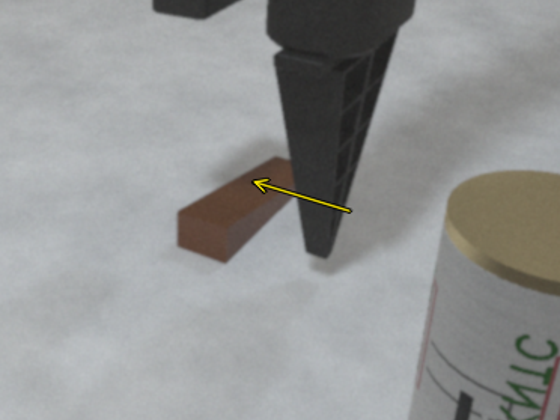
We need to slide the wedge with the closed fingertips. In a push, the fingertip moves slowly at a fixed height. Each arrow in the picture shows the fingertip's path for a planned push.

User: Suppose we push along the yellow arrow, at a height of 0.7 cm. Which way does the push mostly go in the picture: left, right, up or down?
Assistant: left

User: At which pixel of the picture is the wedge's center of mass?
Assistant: [241, 206]

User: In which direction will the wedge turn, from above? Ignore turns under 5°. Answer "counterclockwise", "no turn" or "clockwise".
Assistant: counterclockwise
